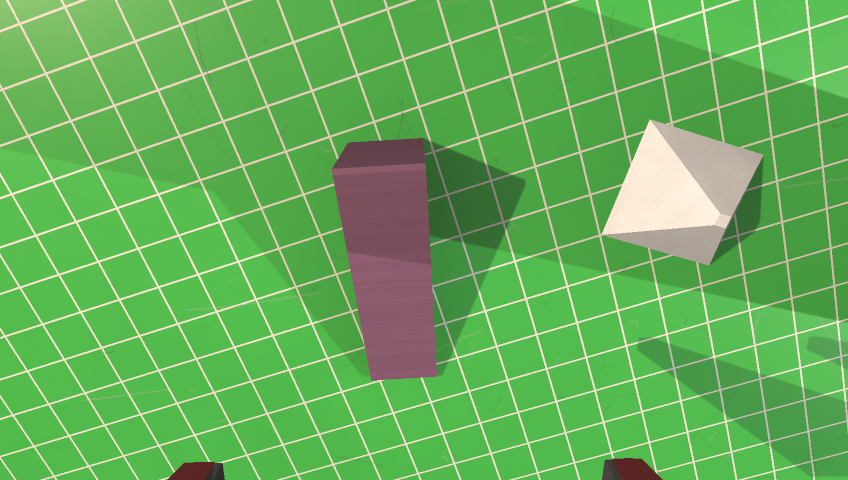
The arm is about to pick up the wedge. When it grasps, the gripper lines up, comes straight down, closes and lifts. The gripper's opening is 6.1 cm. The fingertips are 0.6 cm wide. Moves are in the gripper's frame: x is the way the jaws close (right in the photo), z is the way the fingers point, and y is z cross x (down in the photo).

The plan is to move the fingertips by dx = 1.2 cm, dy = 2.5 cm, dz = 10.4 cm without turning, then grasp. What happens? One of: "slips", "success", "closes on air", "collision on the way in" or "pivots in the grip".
closes on air

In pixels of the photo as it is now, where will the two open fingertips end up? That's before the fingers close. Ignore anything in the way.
[360, 317] and [536, 316]

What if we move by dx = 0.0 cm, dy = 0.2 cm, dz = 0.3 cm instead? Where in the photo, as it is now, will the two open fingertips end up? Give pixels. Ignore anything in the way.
[232, 474] and [594, 471]

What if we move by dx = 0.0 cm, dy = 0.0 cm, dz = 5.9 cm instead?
[295, 312] and [532, 311]
